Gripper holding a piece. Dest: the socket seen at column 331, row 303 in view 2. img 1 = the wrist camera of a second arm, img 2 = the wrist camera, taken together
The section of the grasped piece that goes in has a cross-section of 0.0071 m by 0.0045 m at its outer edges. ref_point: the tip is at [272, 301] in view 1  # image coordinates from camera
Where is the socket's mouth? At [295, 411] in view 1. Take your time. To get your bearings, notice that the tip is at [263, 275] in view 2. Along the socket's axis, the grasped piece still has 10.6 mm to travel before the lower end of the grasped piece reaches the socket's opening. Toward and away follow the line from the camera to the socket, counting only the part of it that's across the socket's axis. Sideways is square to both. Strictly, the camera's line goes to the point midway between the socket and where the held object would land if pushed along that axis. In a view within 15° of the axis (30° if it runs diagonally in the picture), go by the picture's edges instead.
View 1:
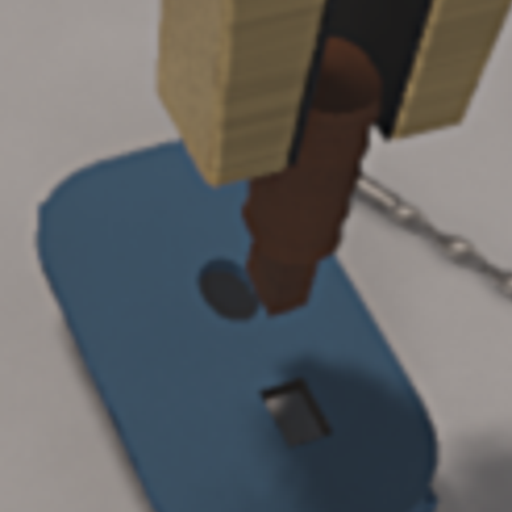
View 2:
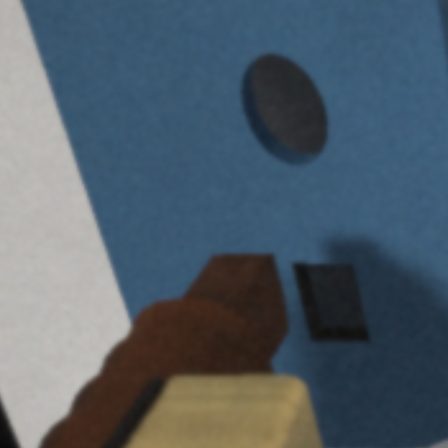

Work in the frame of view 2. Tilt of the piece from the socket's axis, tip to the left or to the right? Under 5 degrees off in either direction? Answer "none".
none
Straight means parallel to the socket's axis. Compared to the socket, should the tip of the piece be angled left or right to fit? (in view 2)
Right.
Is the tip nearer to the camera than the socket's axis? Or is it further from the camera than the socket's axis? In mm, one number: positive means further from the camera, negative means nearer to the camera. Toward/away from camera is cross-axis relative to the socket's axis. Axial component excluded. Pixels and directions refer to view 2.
-6.4
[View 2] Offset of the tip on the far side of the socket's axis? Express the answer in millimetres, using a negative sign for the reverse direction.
-6.4
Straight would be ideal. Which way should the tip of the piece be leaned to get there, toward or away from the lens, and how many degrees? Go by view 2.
Toward the lens, 2°
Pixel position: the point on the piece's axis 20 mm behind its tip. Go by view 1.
[301, 186]
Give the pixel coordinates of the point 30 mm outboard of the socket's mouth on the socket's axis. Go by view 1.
[332, 252]
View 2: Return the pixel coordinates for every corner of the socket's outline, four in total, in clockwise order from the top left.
[293, 264], [351, 265], [368, 340], [312, 339]
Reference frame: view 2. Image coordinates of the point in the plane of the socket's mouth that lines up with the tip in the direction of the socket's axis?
[307, 218]
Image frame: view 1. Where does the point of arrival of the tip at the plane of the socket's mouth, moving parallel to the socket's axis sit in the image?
[261, 354]
